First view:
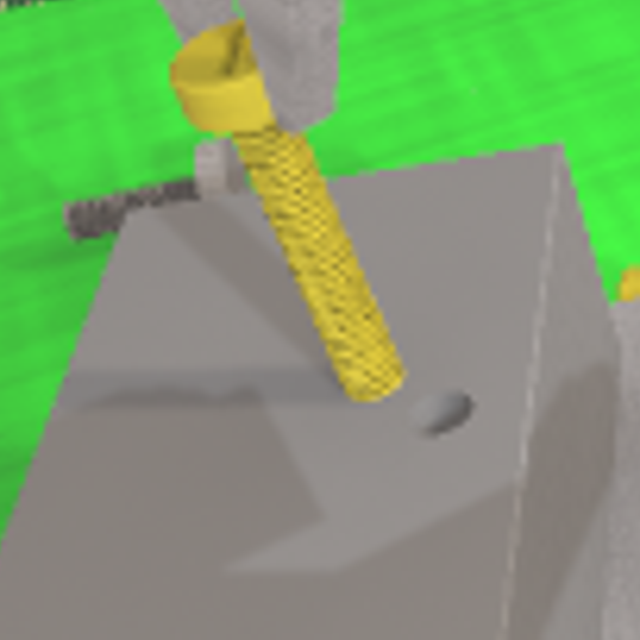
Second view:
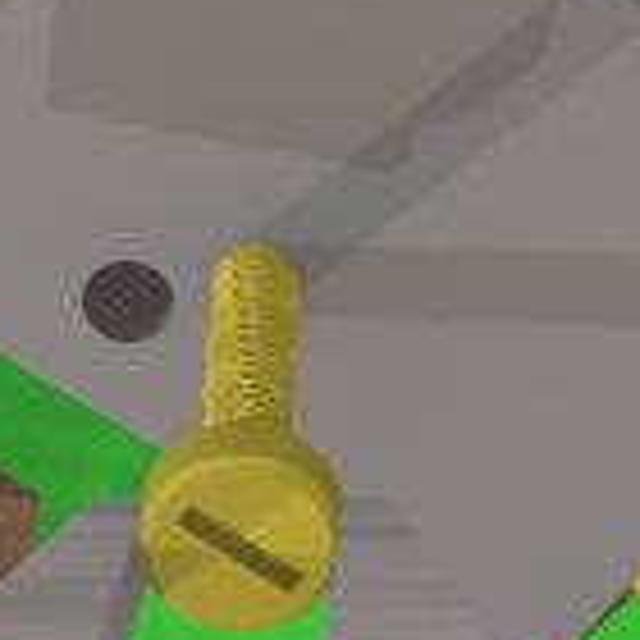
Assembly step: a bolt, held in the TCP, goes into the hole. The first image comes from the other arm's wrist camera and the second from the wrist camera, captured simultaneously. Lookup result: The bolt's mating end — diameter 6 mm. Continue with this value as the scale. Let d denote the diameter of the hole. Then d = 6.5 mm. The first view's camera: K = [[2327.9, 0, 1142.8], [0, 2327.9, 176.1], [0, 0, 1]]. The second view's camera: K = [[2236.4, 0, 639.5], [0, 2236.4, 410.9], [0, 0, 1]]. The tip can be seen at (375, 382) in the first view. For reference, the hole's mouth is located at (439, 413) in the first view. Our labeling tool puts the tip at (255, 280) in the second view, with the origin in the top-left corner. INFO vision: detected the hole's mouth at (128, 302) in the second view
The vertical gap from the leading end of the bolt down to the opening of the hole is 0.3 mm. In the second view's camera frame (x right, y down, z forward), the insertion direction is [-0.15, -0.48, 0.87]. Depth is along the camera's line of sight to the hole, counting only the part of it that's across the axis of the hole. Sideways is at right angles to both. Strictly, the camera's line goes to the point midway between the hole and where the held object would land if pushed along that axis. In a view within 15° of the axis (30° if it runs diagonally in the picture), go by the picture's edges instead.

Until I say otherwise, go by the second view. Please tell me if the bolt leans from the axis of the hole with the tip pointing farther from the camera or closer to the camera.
farther
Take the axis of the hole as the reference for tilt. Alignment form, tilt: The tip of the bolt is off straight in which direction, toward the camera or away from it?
The tip is off straight by 3° away from the camera.
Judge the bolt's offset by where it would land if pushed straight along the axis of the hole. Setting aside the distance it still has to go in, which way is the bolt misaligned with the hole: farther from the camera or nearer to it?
Nearer
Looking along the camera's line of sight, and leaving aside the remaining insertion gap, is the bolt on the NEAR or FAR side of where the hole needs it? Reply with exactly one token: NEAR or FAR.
NEAR
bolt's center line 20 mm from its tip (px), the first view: (307, 224)
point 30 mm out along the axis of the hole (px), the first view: (348, 157)
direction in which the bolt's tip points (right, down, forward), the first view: [0.12, 0.78, 0.61]
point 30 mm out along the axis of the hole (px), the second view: (105, 518)
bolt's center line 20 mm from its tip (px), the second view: (249, 399)
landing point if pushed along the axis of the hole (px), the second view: (255, 278)
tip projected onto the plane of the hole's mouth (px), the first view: (376, 384)
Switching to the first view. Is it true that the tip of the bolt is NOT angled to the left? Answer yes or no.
yes
